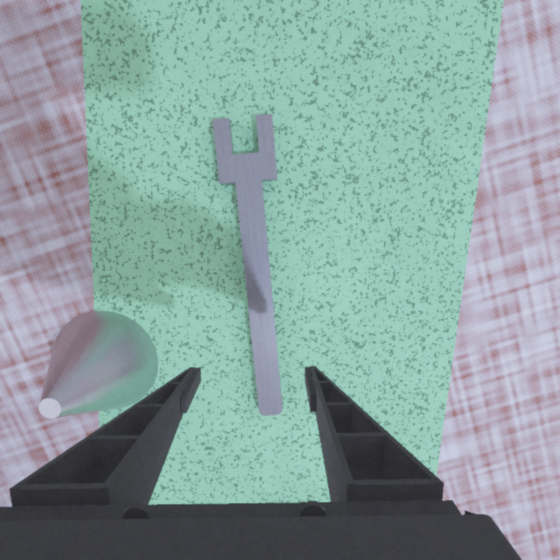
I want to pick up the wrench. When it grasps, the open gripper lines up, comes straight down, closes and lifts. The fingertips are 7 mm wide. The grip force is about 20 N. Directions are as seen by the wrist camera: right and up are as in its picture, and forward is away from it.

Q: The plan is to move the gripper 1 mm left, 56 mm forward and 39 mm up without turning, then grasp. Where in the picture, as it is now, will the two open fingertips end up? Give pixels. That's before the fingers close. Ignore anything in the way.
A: [219, 283] and [295, 283]

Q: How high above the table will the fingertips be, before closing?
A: 5 mm

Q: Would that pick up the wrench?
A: Yes.

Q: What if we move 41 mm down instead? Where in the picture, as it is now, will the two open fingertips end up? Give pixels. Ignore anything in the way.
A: [201, 467] and [304, 465]

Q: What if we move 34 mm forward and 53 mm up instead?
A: [215, 256] and [299, 256]

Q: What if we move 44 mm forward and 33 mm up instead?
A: [218, 294] and [298, 293]

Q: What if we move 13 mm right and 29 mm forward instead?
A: [239, 358] and [326, 358]
